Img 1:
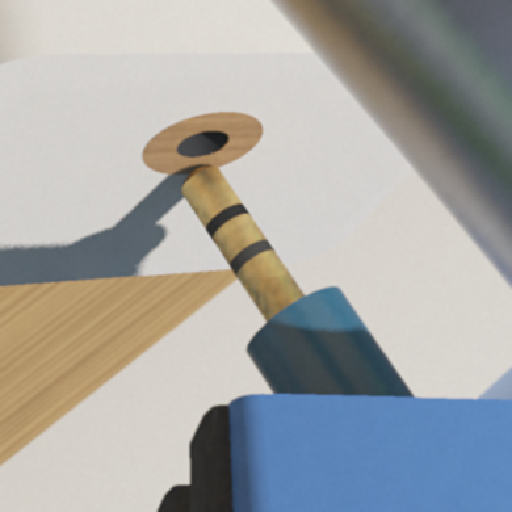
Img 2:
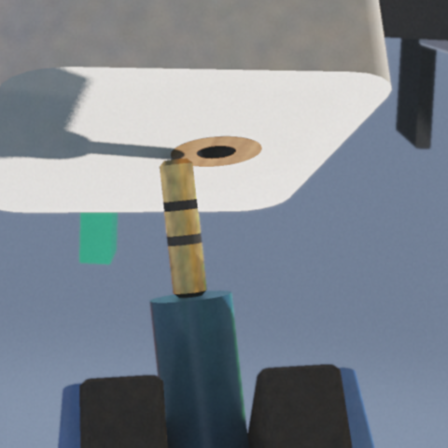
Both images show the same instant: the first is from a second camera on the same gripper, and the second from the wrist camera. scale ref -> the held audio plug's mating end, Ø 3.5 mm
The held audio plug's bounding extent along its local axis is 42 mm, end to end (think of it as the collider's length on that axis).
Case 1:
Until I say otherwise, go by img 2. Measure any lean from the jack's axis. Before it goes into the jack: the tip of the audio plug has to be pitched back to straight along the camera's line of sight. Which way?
Away from the lens
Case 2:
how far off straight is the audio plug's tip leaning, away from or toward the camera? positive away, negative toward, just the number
-18°
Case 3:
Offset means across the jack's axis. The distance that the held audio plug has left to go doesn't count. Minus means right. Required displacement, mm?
-4.2 mm
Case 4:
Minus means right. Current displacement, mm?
4.2 mm
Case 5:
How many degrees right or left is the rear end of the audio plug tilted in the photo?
2° right.
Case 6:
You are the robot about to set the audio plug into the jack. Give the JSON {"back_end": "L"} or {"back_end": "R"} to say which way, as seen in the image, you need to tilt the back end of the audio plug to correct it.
{"back_end": "L"}
